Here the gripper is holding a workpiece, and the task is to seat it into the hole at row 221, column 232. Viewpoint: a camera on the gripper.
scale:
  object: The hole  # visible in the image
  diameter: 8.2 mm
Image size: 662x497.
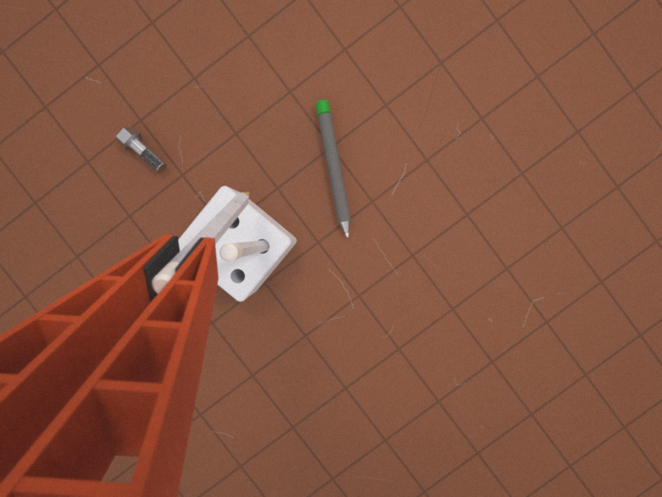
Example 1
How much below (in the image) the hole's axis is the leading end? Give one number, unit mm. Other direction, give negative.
-14.3

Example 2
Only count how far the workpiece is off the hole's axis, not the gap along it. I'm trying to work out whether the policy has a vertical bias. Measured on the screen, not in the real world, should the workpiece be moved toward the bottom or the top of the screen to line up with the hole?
Bottom
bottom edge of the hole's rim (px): [232, 228]
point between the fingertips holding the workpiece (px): [192, 257]

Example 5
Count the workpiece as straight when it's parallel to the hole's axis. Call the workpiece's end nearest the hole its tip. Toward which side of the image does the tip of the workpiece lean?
Right

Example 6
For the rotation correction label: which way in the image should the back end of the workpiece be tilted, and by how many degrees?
Right, 2°
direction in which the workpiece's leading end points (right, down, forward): [0.03, -0.40, 0.92]
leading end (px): [248, 192]

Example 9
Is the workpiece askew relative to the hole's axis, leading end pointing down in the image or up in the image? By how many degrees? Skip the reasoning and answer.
up, 21°

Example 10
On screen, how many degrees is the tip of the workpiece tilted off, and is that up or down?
21°, up
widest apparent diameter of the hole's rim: 15 px
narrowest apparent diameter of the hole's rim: 14 px

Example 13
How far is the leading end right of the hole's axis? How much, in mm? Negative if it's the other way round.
13.6
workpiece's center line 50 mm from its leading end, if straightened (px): [218, 177]
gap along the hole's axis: 18.3 mm
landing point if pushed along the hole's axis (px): [256, 195]
